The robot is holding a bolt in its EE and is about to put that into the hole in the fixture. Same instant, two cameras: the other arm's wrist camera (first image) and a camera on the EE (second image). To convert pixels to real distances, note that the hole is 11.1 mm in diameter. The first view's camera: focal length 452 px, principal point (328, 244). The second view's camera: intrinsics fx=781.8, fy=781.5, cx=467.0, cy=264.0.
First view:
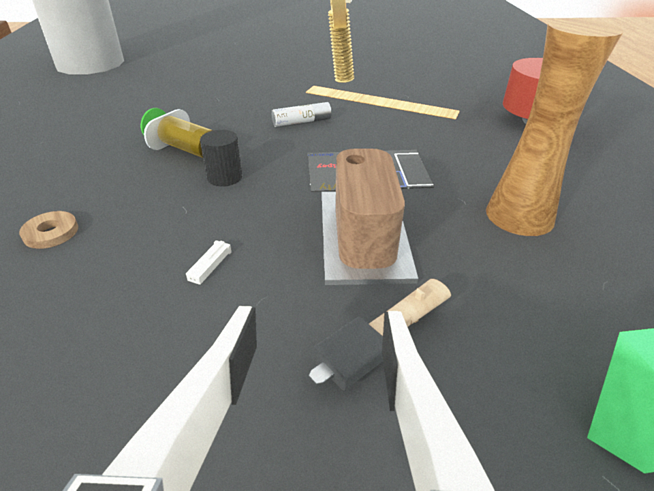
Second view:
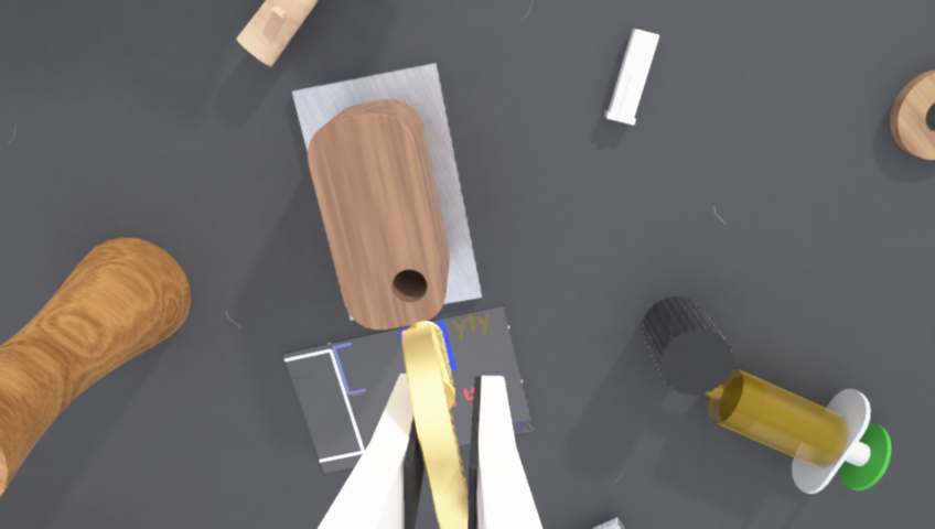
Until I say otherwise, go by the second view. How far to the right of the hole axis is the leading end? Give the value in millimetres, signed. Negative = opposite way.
6.7
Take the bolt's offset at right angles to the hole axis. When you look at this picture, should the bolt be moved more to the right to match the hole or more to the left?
left
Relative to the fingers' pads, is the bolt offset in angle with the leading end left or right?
Left
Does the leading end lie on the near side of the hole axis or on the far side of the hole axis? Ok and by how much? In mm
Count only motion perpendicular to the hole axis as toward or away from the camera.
4.5 mm to the near side
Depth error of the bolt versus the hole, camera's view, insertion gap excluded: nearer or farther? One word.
nearer
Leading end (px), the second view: (423, 338)
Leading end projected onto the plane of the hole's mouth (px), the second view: (433, 276)
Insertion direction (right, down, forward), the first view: [-0.01, 0.77, 0.64]
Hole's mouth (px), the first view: (355, 159)
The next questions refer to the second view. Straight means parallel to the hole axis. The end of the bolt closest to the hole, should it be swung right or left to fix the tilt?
It should be swung right.
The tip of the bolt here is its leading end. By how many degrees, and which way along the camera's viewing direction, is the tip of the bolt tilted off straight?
1.6° away from the camera
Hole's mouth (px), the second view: (409, 286)
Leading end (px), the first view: (344, 79)
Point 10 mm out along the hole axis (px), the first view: (356, 143)
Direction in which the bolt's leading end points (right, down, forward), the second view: [-0.12, -0.31, 0.94]
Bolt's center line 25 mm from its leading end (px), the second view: (430, 382)
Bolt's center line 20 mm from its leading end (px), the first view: (340, 38)
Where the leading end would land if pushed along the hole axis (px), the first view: (342, 160)
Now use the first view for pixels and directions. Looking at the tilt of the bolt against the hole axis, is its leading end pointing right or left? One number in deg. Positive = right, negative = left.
7.3
